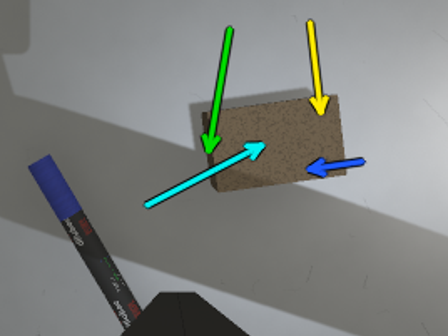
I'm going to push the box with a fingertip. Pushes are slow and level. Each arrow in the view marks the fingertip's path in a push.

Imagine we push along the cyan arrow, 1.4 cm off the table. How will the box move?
It slides along with almost no turn.
